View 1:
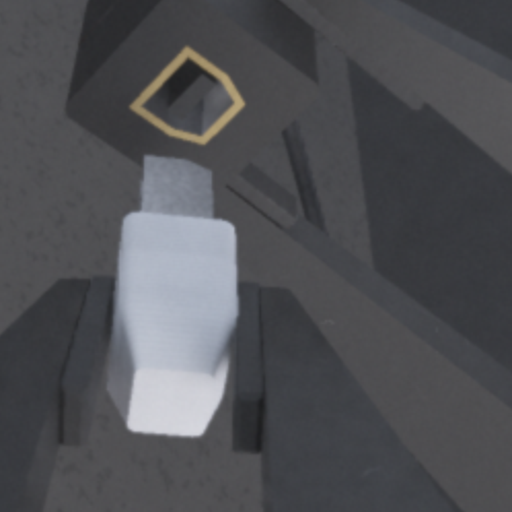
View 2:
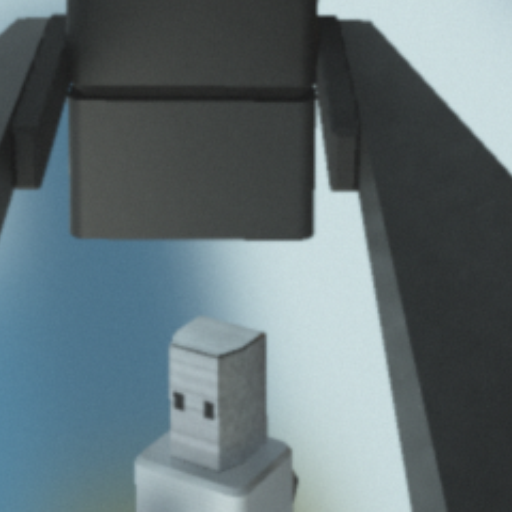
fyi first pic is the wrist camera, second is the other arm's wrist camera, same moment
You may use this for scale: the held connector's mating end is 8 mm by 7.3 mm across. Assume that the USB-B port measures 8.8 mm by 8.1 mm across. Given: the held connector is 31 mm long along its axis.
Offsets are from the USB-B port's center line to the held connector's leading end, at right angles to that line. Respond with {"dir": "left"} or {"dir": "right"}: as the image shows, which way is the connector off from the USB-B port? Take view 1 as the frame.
{"dir": "left"}
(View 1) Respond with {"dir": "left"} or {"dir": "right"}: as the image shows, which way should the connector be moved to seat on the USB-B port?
{"dir": "right"}
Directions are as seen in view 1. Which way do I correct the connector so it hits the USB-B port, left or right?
right
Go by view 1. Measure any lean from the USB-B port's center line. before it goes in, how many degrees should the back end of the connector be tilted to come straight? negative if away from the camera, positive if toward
+2°
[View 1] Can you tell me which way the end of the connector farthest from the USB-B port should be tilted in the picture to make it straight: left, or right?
Left
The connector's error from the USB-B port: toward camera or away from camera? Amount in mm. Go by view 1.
Away from camera, 1 mm.
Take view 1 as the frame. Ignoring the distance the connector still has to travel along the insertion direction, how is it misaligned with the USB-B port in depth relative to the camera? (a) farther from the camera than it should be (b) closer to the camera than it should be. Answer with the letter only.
a
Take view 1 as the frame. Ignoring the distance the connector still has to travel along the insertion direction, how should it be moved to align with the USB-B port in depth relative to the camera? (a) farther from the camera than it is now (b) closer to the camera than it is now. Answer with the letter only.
b
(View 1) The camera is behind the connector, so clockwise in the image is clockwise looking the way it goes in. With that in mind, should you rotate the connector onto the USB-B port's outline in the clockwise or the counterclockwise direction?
Rotate it in the clockwise direction.
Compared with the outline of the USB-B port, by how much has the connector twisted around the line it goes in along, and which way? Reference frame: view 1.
Anticlockwise, 32°.
